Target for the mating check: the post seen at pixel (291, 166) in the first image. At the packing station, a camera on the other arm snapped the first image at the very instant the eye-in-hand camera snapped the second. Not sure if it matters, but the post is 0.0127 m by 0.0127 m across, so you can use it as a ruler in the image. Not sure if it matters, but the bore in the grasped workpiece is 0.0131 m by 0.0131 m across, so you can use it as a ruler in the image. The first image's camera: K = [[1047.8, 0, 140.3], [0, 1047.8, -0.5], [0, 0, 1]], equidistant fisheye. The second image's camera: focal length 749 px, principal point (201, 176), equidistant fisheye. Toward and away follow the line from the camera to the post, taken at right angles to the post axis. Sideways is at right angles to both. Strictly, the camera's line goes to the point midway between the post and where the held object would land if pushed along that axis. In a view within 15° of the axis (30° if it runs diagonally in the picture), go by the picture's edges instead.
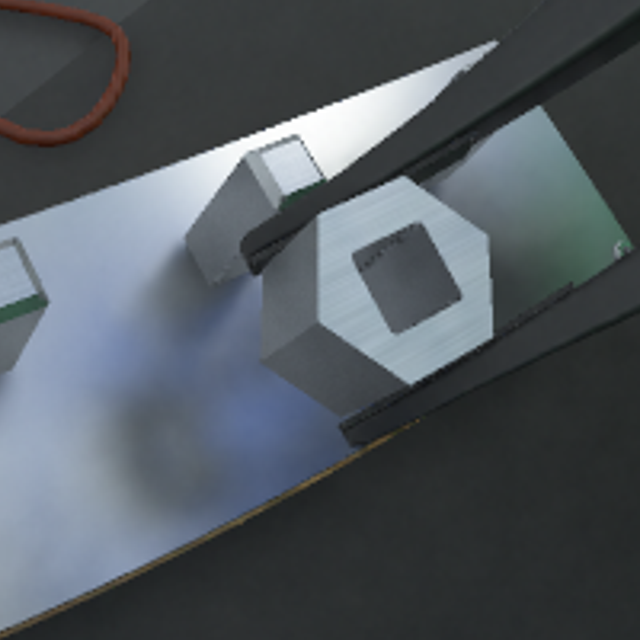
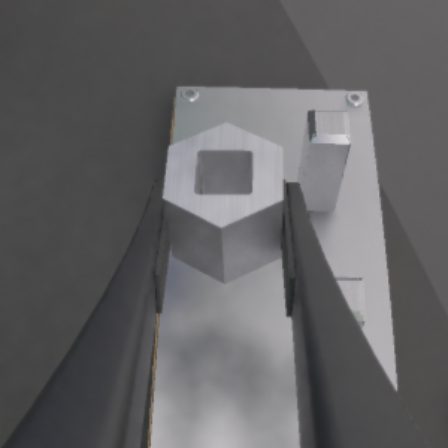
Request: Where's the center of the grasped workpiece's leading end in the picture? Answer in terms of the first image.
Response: (340, 323)

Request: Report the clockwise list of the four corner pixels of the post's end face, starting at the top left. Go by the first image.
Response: (254, 151), (300, 133), (329, 181), (283, 201)

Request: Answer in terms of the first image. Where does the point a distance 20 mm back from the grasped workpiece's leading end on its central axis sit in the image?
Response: (394, 286)

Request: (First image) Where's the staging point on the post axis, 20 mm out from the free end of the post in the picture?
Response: (337, 111)

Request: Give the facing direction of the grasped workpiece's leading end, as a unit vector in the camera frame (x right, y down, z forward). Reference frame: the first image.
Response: [-0.22, 0.53, 0.82]

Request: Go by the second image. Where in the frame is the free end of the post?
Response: (342, 295)

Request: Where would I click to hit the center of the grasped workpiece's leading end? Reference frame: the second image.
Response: (227, 232)

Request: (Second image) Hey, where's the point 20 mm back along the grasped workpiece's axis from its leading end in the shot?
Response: (224, 183)

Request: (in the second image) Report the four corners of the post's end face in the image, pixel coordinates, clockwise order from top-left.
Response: (321, 277), (360, 277), (363, 314), (322, 313)

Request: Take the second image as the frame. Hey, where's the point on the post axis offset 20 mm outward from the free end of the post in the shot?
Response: (354, 258)

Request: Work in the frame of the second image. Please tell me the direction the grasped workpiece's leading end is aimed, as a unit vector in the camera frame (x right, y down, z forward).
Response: [0.06, 0.63, 0.78]

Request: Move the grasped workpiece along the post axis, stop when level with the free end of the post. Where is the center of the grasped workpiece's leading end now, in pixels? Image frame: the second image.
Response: (226, 249)

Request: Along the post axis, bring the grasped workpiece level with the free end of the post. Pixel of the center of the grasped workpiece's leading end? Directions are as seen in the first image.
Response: (318, 340)

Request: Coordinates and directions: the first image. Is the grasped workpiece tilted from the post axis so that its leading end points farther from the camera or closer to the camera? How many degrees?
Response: Farther, 4°

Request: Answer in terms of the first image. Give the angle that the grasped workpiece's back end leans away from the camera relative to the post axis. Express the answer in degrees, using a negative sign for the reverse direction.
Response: -4

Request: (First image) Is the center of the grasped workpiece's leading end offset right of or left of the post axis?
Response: Right

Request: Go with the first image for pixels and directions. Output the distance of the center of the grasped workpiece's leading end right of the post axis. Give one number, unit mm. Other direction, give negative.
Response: +25

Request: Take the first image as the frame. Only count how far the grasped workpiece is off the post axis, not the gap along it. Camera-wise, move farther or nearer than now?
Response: Farther

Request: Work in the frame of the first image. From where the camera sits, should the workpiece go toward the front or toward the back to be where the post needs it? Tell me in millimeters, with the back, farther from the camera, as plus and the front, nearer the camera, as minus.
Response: +21 mm

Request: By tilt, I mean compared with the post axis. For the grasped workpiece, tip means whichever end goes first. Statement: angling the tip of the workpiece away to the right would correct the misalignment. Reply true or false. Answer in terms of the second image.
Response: false

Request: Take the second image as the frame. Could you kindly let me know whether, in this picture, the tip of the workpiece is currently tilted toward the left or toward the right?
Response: The tip is tilted toward the right.
